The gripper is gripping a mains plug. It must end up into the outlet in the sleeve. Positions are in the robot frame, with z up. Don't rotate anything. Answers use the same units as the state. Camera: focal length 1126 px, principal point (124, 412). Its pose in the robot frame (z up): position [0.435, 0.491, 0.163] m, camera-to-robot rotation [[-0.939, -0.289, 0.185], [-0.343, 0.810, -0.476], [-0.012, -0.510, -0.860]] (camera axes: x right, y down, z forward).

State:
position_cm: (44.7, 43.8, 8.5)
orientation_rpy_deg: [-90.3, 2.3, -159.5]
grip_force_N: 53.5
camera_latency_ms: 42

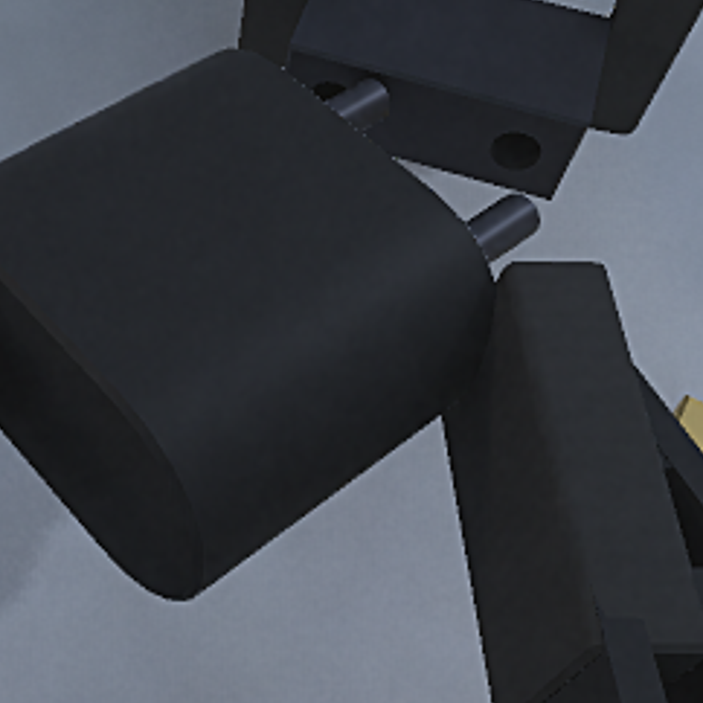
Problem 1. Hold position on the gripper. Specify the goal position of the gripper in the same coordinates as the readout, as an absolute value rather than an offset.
(44.7, 43.8, 8.5)

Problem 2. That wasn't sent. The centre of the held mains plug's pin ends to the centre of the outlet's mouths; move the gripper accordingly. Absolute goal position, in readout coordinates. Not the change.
(45.0, 43.2, 8.2)
